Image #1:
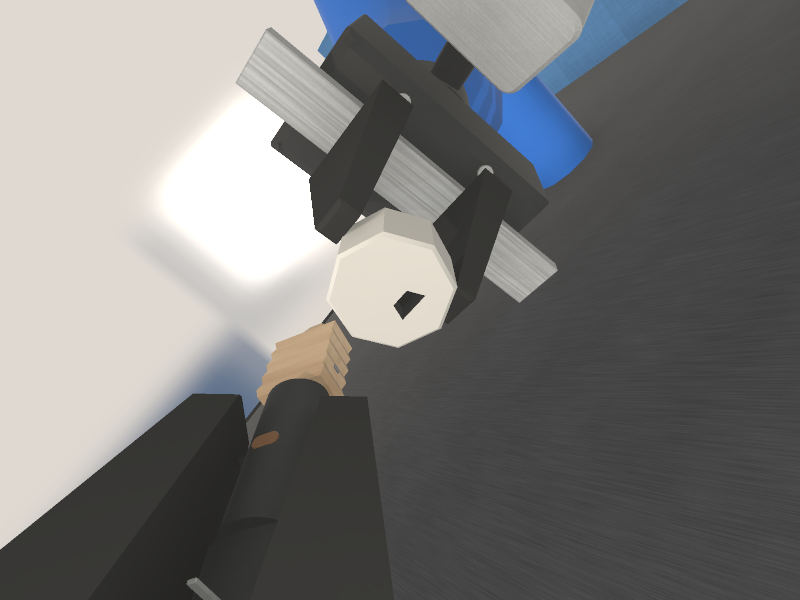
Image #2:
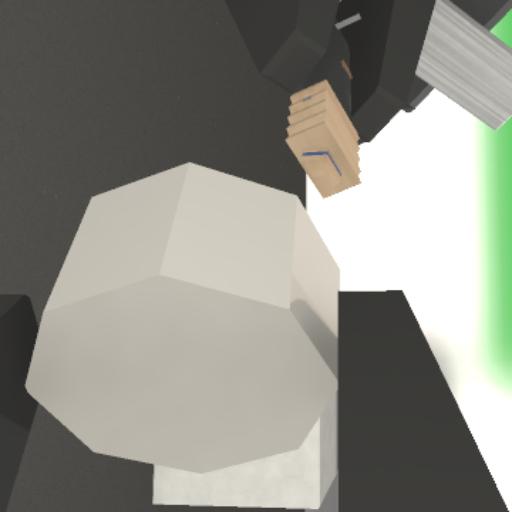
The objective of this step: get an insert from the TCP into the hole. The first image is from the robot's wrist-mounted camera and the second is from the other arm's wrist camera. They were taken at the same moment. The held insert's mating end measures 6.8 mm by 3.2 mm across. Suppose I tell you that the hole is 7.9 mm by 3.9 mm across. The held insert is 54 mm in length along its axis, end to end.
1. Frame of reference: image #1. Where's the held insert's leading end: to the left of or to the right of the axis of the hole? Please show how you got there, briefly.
Tip at (318, 328), hole at (407, 303)
Gap along the axis ≈ 20.3 mm
Pushed straight in, it lands at (331, 278)
Its miss has a component of 77.4 px to the left
Scale that way ≈ 4.64 px/mm
Offset = 77.4 / 4.64 = 16.7 mm
Final answer: Left
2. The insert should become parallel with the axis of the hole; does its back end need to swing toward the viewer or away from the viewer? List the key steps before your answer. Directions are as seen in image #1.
Tip at (318, 328)
30 mm back along its center line: (281, 457)
If it were straight, that would be at (286, 453)
The difference has a component of 5.0 px away from the viewer
At about 5.69 px/mm, that's 5.0 / 5.69 = 0.9 mm
Its back end leans asin(0.9 / 30) = 2° that way, so its tip points toward the viewer
Final answer: Toward
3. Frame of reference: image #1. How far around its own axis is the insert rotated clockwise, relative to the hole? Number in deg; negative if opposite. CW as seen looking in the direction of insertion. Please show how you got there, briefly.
Across its tip, its midline runs from (309, 332) to (327, 325)
Matched to the hole, that would run from (313, 335) to (324, 322)
So it's rolled about 27° clockwise
Final answer: 27
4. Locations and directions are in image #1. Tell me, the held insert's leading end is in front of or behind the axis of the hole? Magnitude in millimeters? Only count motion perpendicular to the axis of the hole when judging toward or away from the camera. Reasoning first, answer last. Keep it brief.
Image #1: tip at (318, 328), hole at (407, 303)
Image #2: tip at (323, 184), hole at (170, 260)
Let g be the gap along the axis, d the offset away from image #1's camera, and s the offset to the right in image #1
s ≈ -16.7 mm
In image #1 it looks 4.1 mm out along the axis: 0.49 g + 0.86 d + 0.13 s = 4.1
In image #2 it looks 14.4 mm out along the axis: 0.71 g - 0.68 d + 0.17 s = 14.4
Solving: g = 20.2 mm, d = -4.2 mm
Final answer: 4.2 mm in front
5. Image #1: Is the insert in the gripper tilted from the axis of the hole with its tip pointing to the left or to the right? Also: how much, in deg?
1° right
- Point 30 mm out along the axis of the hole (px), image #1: (409, 389)
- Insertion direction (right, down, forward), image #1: [0.00, -0.48, 0.88]
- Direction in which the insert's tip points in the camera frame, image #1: [0.02, -0.50, 0.86]
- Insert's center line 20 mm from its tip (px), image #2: (325, 110)
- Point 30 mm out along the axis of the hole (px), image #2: (208, 112)
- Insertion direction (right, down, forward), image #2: [0.02, 0.60, -0.80]
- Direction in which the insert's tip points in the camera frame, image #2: [0.02, 0.57, -0.82]
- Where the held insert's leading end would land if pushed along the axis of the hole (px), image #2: (321, 294)
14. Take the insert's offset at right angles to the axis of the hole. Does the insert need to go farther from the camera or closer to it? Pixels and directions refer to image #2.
Closer to the camera, by 2.5 mm.
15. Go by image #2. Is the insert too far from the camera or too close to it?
Too far from the camera, by 2.5 mm.
